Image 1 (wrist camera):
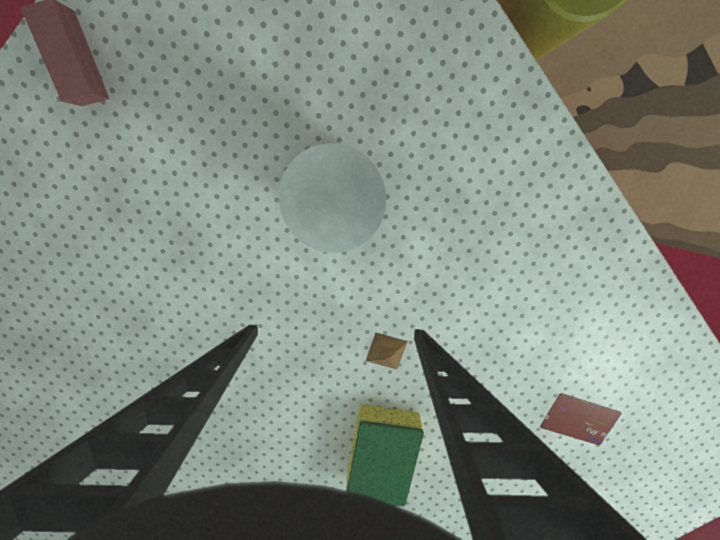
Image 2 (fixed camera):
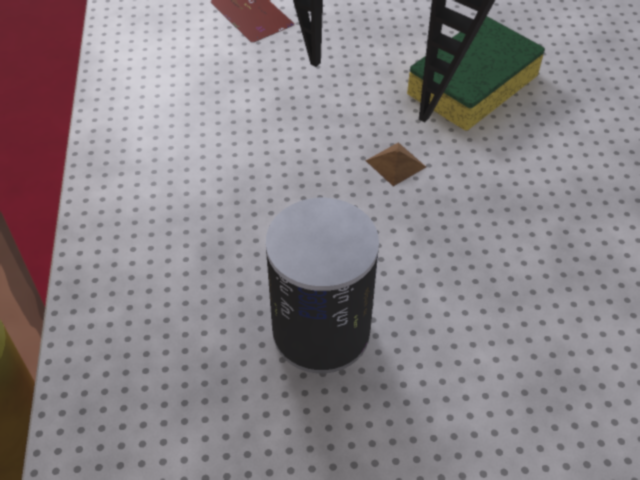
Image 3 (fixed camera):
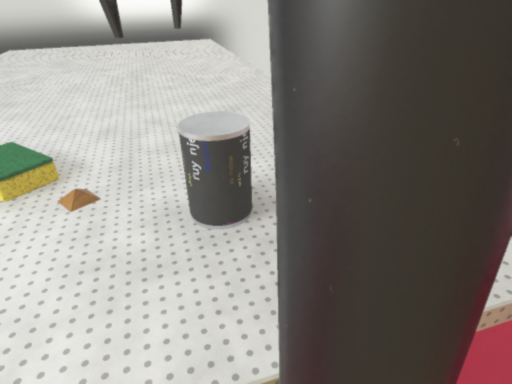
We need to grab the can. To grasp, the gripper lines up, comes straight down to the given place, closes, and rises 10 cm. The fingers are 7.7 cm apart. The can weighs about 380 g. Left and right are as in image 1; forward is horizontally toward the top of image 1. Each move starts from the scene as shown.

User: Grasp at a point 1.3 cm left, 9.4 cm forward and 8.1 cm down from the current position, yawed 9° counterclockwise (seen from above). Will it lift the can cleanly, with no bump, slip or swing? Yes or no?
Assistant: No

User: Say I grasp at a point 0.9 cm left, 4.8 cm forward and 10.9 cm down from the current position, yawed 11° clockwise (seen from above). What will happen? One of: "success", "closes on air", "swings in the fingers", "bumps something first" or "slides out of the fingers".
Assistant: success

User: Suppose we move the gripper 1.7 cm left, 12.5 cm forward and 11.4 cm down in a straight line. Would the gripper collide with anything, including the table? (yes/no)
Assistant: no
